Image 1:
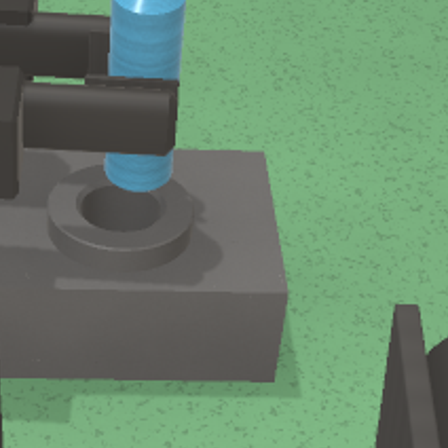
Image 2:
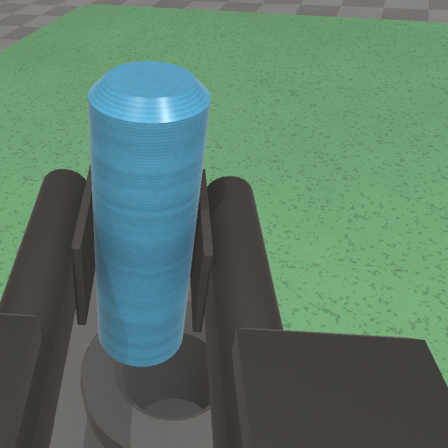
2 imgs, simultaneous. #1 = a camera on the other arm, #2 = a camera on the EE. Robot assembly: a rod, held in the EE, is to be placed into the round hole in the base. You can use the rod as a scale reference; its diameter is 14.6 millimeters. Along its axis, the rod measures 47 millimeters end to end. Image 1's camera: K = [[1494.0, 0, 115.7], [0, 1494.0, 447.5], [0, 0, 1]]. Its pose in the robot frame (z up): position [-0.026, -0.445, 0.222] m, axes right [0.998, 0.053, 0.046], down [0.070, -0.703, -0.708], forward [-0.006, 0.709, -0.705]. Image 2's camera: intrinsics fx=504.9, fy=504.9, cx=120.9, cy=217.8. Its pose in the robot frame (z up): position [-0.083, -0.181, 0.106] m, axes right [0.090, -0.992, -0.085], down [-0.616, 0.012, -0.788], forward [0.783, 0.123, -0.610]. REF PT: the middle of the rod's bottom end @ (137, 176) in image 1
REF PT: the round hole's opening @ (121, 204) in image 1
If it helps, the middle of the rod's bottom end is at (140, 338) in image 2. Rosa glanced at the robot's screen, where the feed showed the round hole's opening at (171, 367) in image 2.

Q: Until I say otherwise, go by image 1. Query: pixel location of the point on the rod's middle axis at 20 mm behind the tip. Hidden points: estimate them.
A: (142, 100)
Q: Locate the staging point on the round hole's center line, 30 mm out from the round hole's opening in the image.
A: (128, 82)
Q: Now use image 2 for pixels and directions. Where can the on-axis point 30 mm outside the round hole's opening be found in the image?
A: (165, 234)
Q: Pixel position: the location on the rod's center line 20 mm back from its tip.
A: (143, 253)
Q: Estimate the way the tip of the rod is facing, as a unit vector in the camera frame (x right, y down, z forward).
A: [0.00, 0.78, 0.62]
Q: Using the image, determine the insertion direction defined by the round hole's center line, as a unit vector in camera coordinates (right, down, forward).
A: [0.09, 0.79, 0.61]
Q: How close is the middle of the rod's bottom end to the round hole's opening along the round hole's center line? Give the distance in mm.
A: 3.8 mm
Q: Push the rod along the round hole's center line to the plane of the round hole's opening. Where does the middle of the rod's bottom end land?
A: (141, 351)
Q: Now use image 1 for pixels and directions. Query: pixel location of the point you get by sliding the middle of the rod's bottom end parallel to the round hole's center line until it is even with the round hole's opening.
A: (136, 191)
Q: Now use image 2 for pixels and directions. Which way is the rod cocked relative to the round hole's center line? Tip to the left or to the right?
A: Left
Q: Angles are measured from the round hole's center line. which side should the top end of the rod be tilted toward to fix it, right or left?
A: left
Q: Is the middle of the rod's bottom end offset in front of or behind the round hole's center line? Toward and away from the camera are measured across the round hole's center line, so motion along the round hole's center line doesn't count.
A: Behind
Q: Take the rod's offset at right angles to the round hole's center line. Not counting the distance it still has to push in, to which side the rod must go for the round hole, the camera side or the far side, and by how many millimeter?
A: To the camera side, 3.7 mm.
